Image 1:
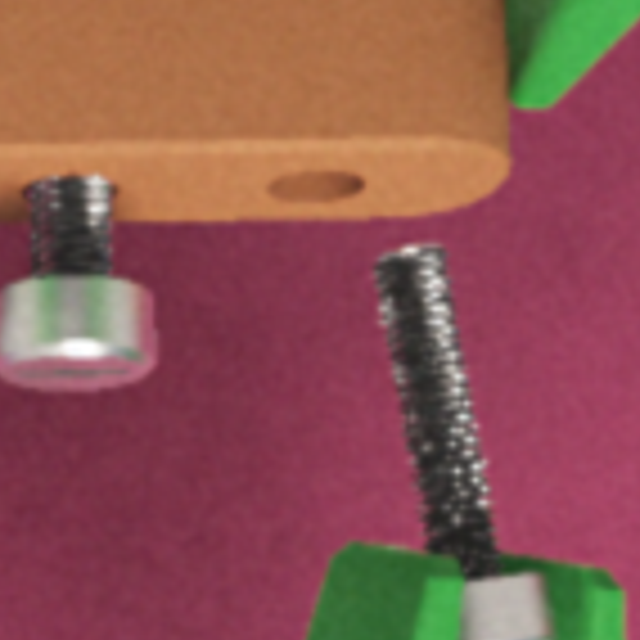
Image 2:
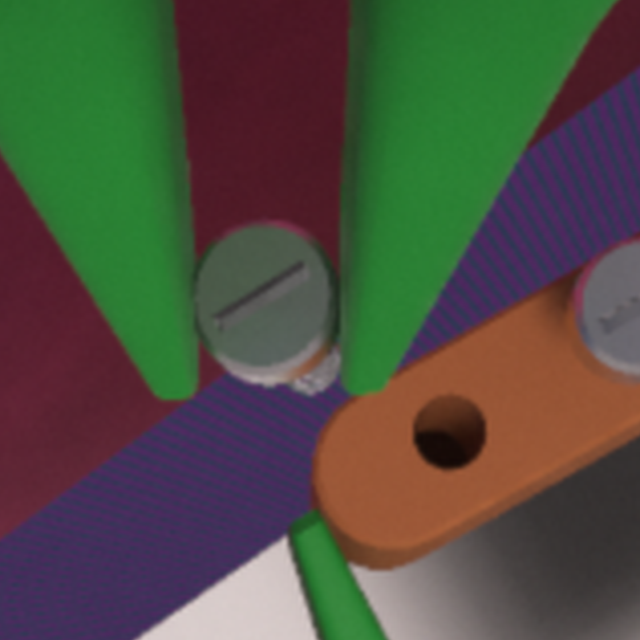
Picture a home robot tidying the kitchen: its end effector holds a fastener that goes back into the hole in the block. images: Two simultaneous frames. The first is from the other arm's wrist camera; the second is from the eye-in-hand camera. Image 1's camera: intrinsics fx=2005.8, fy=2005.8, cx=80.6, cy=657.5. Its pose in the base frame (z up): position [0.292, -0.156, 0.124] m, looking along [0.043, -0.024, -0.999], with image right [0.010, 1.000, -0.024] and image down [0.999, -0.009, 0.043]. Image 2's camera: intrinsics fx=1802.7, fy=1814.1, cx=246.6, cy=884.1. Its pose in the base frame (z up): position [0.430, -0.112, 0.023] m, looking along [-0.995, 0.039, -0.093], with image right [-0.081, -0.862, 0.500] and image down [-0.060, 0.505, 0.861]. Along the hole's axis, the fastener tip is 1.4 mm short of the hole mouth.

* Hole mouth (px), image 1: [316, 187]
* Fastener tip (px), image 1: [408, 255]
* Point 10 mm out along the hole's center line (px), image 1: [320, 326]
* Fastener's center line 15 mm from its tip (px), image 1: [443, 448]
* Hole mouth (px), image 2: [449, 432]
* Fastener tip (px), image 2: [310, 360]
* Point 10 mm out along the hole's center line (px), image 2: [460, 412]
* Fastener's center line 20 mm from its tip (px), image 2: [281, 322]
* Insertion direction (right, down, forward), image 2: [0.02, -0.07, 1.00]
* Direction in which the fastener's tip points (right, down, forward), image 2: [0.15, -0.13, 0.98]
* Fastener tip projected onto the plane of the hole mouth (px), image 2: [309, 363]
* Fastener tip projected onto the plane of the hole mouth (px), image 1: [407, 237]
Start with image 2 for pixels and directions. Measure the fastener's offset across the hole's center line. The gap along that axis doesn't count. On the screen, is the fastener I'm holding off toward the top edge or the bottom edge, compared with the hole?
top
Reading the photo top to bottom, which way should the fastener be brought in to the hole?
Toward the bottom
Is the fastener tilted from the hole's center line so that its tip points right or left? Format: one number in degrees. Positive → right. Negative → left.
8
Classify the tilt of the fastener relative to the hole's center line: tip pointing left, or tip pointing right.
Right
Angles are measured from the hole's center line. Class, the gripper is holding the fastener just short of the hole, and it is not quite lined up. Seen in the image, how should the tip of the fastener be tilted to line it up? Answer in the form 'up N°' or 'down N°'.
down 3°
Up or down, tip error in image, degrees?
Up 3°
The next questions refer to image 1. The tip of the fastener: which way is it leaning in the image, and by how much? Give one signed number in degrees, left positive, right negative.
8°
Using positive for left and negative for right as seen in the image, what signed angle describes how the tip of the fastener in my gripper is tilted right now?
8°
